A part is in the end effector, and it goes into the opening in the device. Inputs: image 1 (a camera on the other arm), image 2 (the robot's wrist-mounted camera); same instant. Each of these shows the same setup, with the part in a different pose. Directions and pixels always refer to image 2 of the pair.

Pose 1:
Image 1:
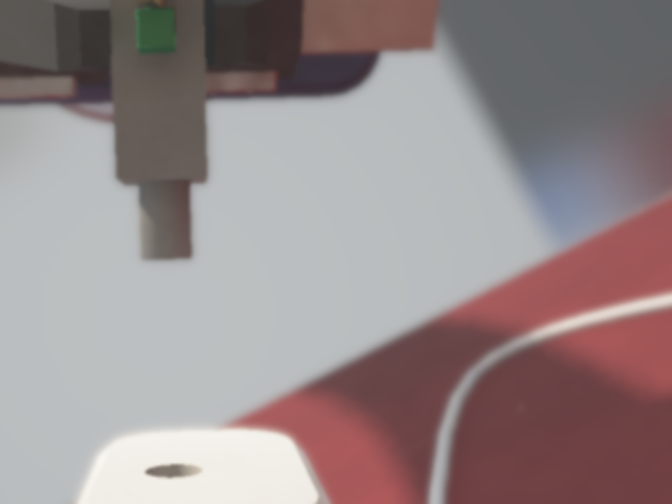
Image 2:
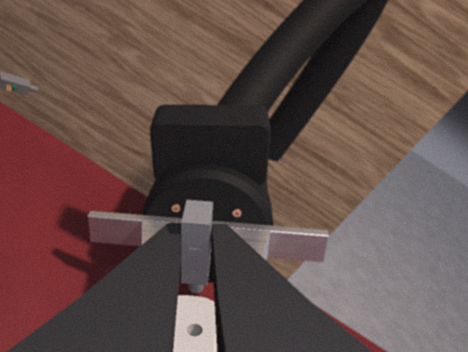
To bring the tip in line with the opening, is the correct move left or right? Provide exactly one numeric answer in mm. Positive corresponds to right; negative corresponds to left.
0.0
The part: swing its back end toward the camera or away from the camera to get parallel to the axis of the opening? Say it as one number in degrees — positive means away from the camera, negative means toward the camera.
0
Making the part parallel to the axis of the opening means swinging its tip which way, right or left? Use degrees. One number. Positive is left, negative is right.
0
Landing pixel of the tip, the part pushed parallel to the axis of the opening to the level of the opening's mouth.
[194, 329]
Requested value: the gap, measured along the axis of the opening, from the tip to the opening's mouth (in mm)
21.9 mm

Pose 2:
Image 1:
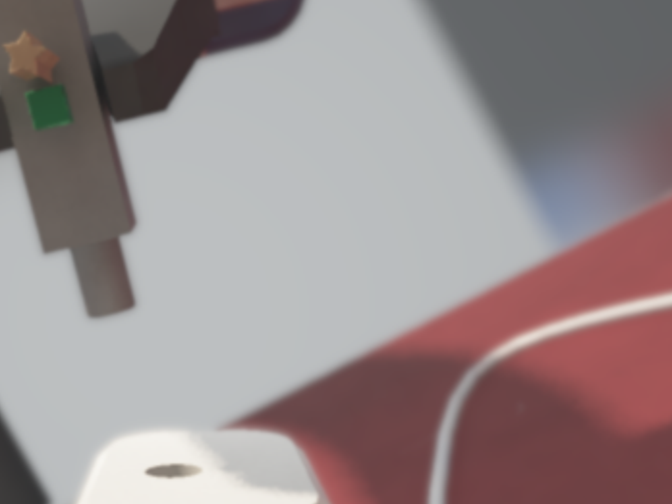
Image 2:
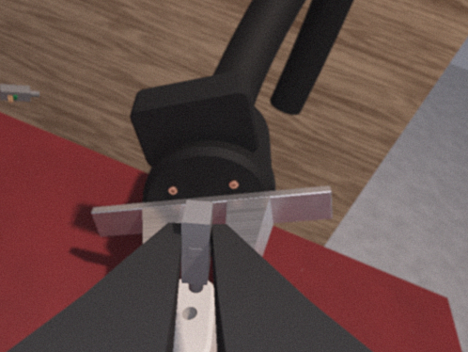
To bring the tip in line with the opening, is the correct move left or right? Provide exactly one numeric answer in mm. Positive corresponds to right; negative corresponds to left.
-4.9
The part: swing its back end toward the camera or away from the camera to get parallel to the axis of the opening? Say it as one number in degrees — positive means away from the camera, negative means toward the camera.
-1
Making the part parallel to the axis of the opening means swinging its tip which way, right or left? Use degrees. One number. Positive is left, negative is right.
-13
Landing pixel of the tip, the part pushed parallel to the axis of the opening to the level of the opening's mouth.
[204, 317]
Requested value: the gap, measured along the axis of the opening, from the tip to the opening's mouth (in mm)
16.6 mm

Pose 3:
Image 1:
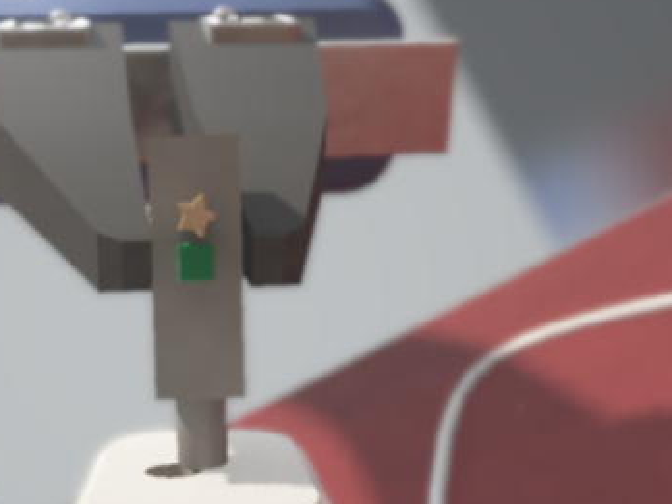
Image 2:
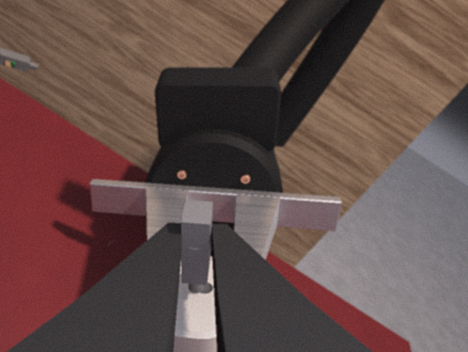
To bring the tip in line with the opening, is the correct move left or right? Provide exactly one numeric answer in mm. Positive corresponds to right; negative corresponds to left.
3.1
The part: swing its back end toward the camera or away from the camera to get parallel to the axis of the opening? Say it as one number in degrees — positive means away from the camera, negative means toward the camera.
0
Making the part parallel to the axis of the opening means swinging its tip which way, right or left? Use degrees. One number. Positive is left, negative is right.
0
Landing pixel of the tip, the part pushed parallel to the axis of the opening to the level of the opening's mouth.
[195, 288]
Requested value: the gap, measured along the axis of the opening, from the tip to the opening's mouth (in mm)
0.4 mm

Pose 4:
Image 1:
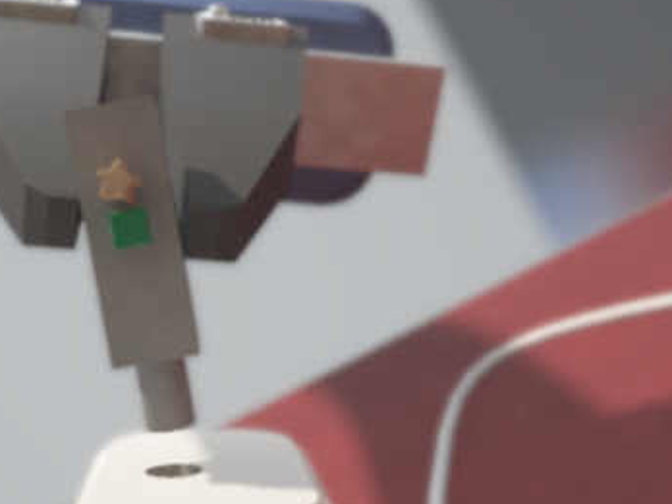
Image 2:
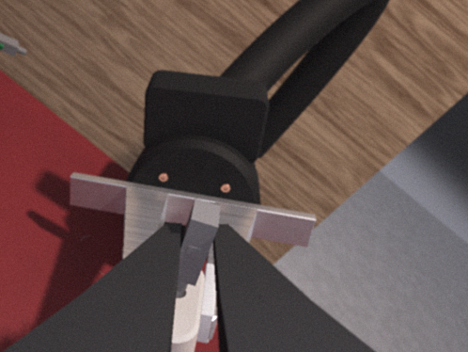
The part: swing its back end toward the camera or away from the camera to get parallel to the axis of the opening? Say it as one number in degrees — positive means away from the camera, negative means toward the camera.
-1
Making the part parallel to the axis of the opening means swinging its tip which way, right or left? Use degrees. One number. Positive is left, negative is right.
-8
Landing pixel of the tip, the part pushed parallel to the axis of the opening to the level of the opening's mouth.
[177, 295]
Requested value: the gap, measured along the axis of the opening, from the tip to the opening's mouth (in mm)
4.3 mm

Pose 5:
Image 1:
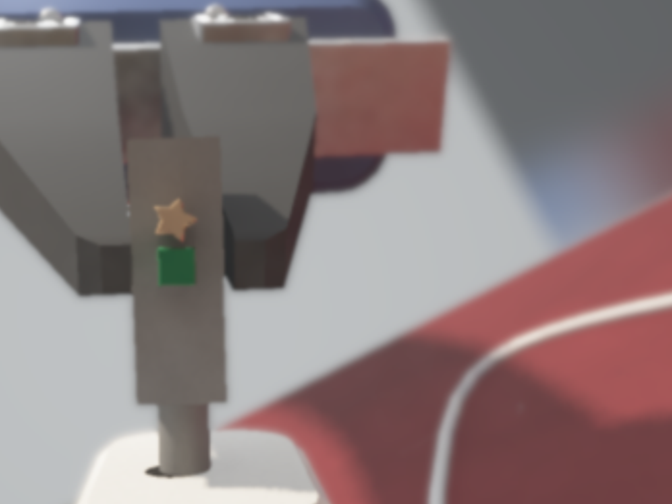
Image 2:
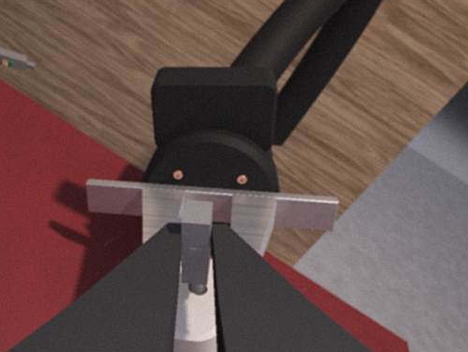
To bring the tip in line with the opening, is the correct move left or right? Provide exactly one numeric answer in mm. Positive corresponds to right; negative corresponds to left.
1.2
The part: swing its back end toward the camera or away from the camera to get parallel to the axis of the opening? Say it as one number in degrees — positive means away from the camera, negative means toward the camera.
0
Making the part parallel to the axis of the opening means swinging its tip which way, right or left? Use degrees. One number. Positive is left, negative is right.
0
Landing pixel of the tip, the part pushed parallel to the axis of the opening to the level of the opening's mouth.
[195, 288]
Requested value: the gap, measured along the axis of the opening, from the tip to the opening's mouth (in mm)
0.2 mm
